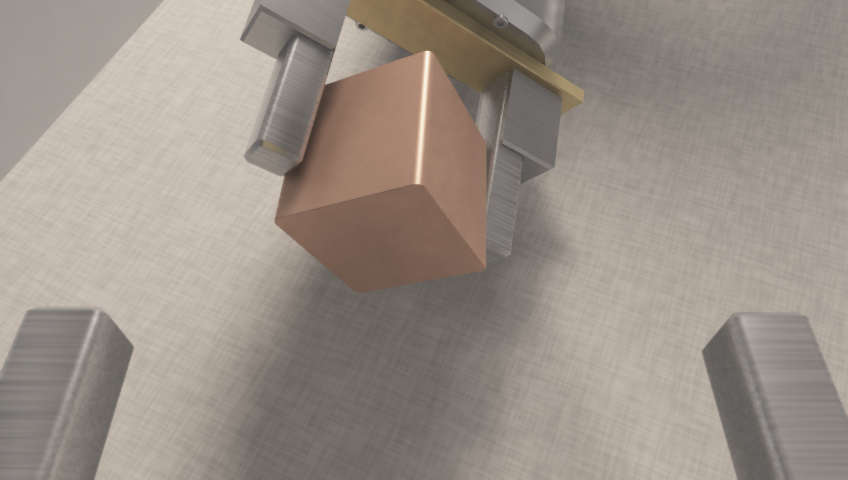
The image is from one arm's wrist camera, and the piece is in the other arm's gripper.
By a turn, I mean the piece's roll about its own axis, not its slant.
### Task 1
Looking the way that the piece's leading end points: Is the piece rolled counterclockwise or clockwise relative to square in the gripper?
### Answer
counterclockwise
